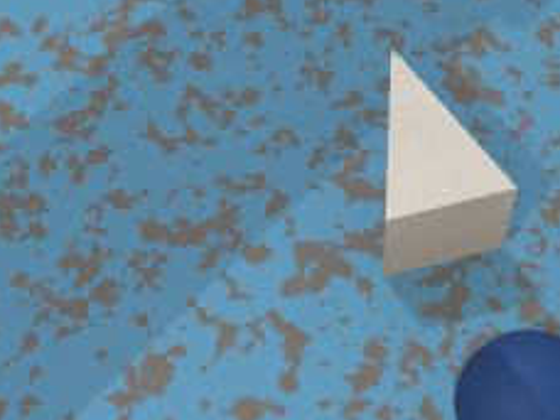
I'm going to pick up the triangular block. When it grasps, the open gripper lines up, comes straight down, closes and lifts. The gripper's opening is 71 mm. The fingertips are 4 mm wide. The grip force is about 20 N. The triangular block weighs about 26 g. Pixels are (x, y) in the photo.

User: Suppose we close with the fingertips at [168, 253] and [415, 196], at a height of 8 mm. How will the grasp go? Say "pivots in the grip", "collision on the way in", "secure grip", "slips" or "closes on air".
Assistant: collision on the way in
